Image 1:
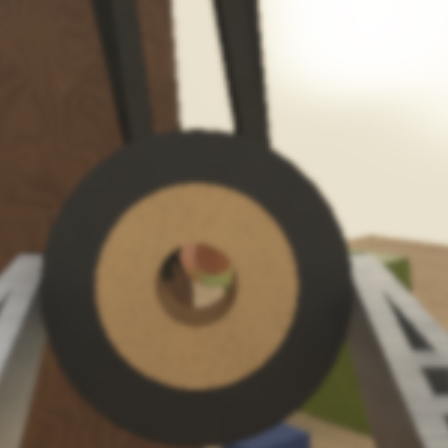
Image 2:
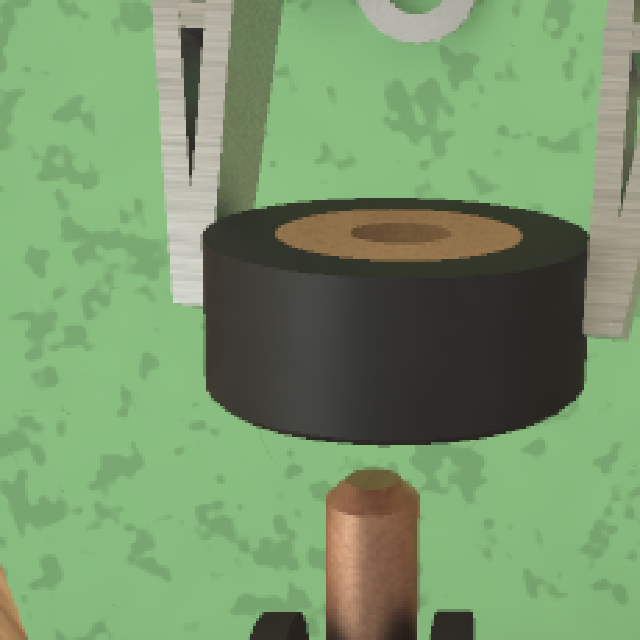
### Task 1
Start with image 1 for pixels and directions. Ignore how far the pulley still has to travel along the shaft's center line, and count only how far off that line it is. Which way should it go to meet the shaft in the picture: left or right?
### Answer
Right
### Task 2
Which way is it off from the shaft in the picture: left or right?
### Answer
Left
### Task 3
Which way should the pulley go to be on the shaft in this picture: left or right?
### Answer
right
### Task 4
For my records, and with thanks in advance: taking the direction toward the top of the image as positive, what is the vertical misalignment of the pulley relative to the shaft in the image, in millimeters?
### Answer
-0.7 mm
